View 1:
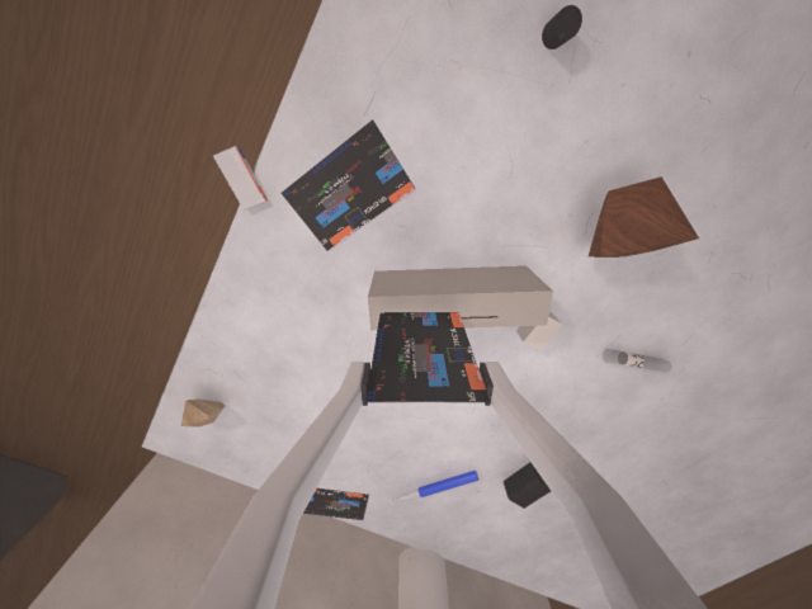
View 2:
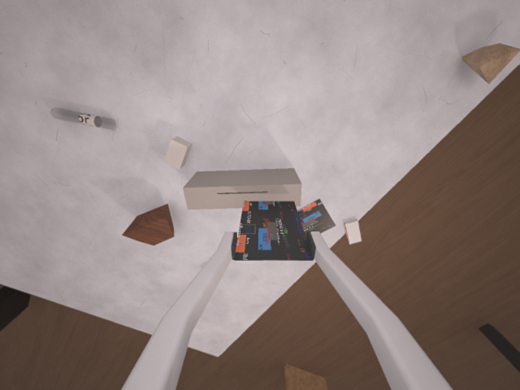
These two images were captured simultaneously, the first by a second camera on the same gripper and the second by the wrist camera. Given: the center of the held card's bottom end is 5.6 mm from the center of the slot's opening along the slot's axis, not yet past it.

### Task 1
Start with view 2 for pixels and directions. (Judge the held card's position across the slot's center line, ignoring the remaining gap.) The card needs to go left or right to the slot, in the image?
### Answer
Left
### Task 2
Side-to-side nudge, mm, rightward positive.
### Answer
-28.8 mm
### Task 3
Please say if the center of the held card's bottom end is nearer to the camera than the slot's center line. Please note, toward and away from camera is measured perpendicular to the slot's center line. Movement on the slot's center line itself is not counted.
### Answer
No
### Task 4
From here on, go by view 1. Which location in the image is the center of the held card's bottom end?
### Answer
(419, 312)
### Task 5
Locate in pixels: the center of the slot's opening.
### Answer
(459, 318)
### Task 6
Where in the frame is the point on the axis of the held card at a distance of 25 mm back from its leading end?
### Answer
(421, 331)
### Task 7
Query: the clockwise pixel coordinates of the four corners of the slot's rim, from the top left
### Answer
(421, 318), (497, 315), (496, 317), (421, 320)
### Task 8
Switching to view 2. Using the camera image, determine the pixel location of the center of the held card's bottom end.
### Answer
(268, 201)
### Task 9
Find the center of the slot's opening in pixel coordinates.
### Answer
(242, 192)
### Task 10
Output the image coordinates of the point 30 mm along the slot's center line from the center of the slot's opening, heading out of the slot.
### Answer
(239, 206)
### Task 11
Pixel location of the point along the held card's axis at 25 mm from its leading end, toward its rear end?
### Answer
(269, 213)
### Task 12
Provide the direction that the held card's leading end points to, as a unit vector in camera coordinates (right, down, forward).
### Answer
[0.00, -0.44, 0.90]
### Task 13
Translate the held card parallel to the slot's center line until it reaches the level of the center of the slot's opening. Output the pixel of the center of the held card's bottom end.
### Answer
(268, 198)
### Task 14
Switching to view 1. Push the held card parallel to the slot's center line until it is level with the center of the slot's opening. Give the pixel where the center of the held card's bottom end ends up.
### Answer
(419, 309)
